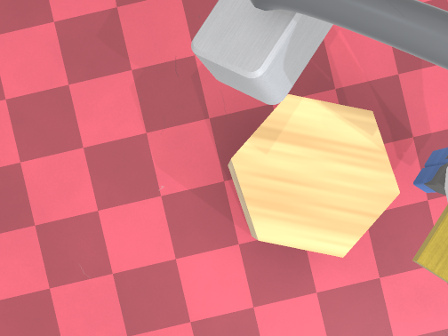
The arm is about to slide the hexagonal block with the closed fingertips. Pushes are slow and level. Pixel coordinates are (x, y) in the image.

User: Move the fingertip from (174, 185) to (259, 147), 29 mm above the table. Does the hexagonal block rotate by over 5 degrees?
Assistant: Yes
